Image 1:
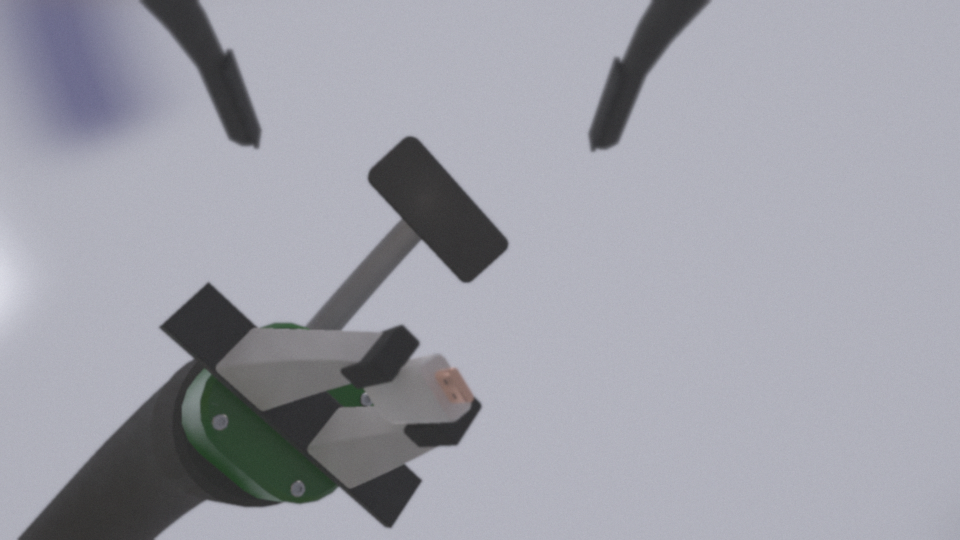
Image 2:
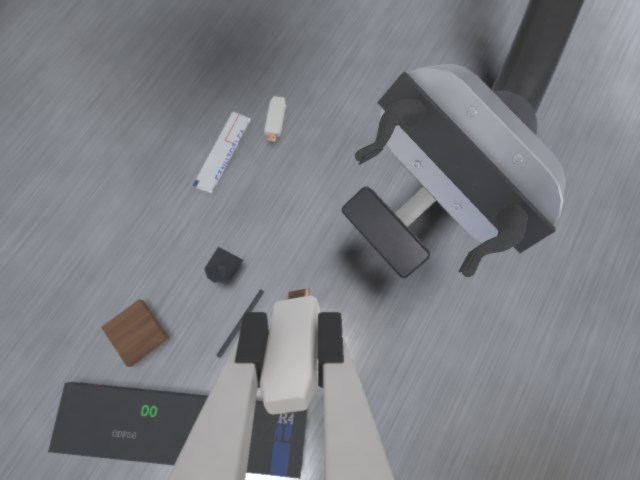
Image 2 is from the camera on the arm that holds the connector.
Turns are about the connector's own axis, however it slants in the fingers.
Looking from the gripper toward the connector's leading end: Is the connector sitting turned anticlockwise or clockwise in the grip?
Anticlockwise
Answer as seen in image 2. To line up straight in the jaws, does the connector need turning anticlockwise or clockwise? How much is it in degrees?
Clockwise, 15°
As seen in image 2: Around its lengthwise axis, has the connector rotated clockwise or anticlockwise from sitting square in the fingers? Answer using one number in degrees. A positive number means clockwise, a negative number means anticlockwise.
-15
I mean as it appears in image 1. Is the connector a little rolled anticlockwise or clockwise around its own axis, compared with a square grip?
Clockwise
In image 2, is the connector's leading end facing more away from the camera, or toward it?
Away
